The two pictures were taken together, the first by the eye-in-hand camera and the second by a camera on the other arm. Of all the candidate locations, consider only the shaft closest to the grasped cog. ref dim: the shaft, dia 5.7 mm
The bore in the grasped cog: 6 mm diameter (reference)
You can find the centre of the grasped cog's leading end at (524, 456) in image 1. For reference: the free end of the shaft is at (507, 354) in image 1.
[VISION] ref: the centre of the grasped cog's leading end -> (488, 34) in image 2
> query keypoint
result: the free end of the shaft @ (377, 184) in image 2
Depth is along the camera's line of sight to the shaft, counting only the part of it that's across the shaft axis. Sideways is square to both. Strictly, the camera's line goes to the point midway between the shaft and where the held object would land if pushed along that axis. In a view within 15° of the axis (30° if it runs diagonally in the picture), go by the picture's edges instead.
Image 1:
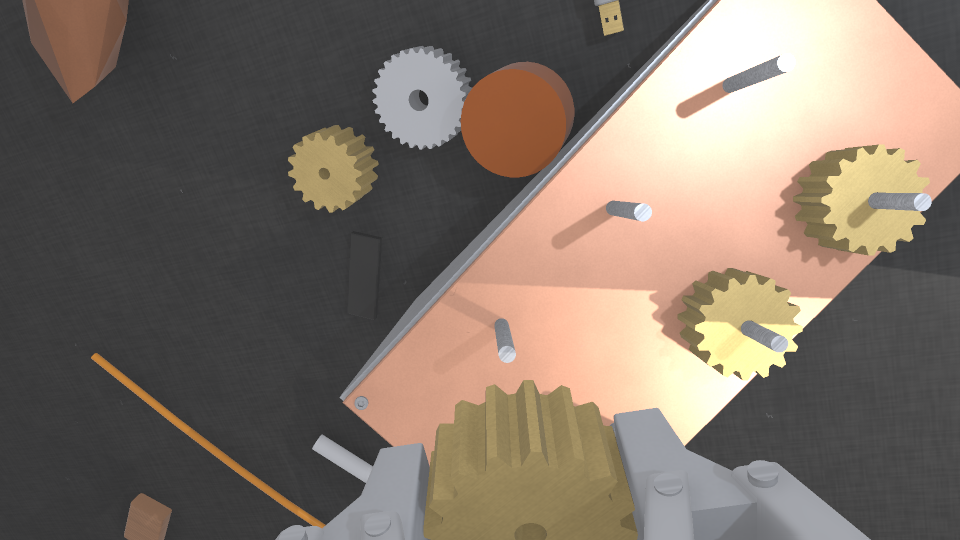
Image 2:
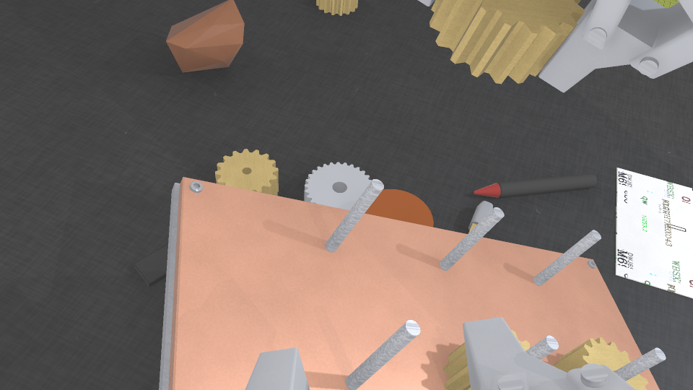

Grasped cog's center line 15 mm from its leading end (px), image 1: (528, 511)
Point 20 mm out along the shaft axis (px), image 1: (510, 371)
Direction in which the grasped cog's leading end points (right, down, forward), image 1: [0.00, -0.44, 0.90]
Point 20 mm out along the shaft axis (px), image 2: (403, 150)
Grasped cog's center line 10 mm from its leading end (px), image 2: (503, 10)
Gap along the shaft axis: 7.4 cm
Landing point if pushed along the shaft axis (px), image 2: (374, 186)
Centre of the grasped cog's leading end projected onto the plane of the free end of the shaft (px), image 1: (506, 361)

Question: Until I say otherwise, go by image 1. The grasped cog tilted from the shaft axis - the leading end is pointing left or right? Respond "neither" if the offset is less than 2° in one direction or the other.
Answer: Right

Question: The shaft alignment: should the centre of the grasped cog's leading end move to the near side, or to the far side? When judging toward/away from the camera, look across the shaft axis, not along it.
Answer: Near side

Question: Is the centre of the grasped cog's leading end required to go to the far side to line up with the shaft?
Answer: No

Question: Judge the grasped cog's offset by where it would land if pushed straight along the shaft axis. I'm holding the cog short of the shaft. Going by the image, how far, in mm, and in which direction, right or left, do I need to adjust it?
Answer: 1 mm, right

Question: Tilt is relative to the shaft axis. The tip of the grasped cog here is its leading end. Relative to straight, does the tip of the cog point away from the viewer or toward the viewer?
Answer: toward
